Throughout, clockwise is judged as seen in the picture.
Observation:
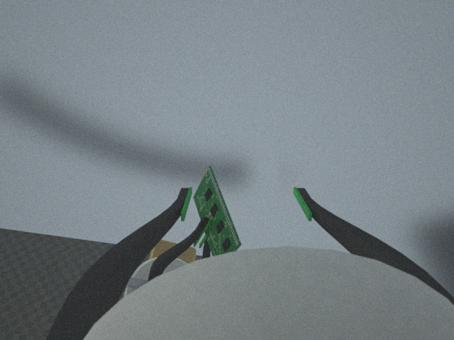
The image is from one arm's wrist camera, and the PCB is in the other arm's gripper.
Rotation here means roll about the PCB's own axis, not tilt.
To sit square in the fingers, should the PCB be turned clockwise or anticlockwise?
clockwise
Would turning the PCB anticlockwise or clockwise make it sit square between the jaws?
clockwise
